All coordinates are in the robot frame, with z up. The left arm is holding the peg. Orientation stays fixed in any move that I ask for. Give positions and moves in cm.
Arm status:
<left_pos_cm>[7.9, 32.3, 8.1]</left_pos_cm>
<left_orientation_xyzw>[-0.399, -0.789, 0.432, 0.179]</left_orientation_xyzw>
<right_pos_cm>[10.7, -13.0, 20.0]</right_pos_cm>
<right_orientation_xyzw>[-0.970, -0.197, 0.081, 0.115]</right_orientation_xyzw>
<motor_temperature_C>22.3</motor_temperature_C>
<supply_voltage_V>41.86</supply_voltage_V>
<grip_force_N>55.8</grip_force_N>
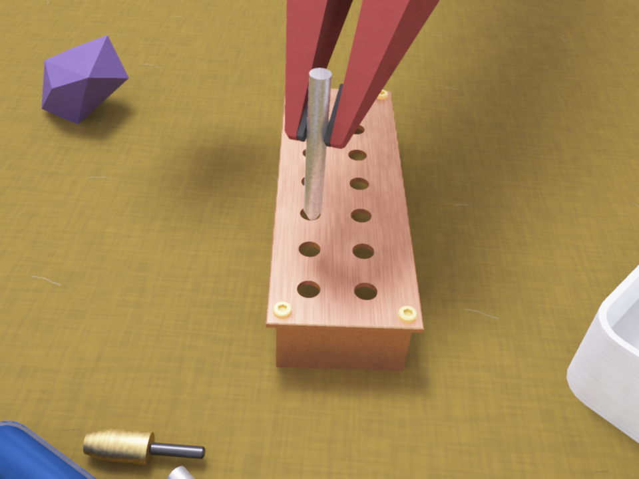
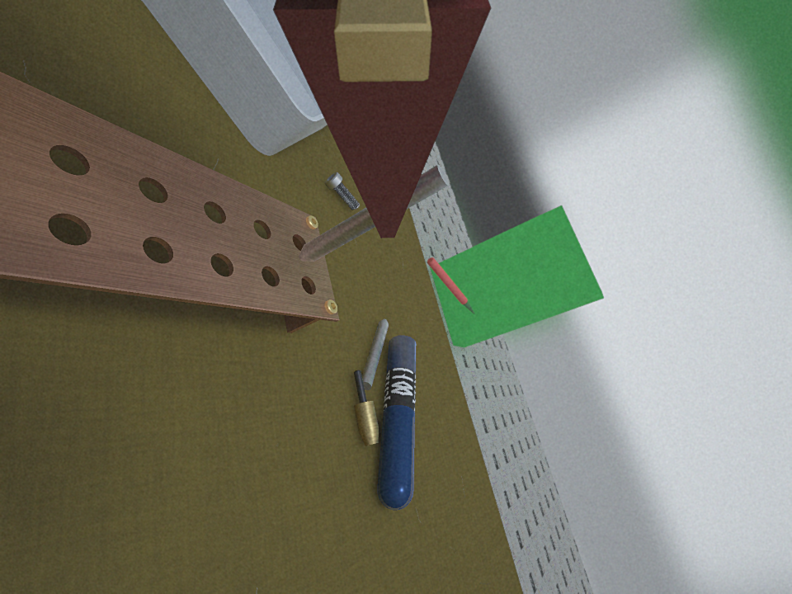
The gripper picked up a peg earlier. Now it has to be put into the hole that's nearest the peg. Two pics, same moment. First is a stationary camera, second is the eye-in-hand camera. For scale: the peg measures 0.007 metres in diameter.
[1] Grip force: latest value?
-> 55.8 N

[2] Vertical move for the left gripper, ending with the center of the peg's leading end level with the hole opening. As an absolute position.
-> [7.9, 32.3, 6.4]
